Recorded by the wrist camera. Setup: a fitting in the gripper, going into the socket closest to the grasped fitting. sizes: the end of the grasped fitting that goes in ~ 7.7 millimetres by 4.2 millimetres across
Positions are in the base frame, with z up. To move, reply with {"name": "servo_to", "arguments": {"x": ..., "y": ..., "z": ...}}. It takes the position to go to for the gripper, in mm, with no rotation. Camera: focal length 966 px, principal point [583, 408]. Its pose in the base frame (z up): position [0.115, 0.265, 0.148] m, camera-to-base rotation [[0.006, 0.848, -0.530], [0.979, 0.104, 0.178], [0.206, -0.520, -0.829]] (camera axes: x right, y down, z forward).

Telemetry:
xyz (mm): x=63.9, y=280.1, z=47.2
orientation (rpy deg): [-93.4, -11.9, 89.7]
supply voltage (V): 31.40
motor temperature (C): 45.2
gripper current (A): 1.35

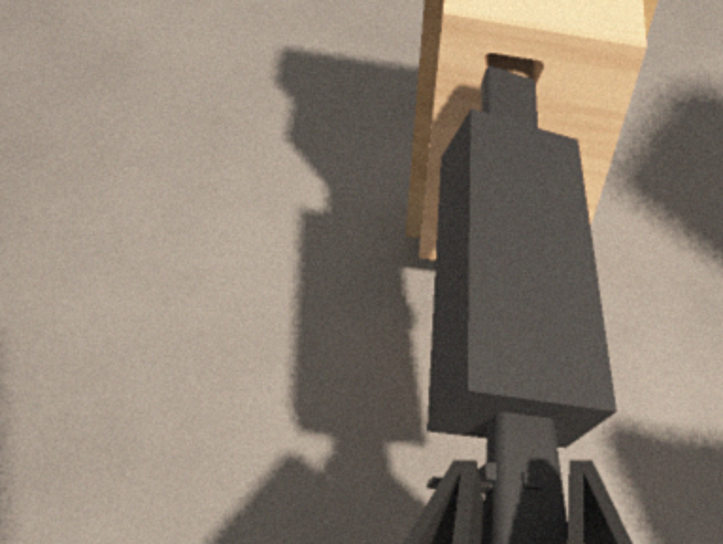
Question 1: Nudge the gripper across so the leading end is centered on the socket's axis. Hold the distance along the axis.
{"name": "servo_to", "arguments": {"x": 63.9, "y": 281.1, "z": 46.1}}
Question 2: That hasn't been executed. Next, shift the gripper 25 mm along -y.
{"name": "servo_to", "arguments": {"x": 63.9, "y": 255.1, "z": 47.2}}
